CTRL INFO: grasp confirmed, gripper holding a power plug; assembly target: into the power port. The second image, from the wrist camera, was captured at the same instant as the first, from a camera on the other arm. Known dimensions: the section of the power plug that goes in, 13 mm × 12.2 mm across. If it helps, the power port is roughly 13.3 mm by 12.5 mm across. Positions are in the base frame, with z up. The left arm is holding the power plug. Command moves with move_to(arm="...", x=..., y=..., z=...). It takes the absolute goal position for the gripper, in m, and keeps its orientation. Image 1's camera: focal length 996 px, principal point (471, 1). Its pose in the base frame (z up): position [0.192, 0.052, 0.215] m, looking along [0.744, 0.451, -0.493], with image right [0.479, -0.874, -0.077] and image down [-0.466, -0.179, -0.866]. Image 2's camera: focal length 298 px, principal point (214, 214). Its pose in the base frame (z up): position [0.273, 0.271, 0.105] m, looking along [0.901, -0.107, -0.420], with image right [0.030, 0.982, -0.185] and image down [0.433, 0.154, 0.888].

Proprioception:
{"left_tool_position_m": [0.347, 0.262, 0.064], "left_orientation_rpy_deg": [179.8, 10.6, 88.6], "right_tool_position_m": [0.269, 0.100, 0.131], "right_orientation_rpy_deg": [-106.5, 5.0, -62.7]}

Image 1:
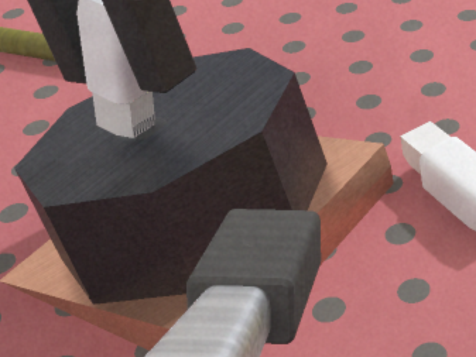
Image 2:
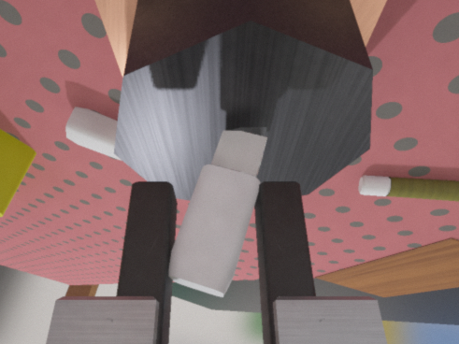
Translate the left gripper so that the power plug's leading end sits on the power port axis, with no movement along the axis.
move_to(arm="left", x=0.351, y=0.262, z=0.064)
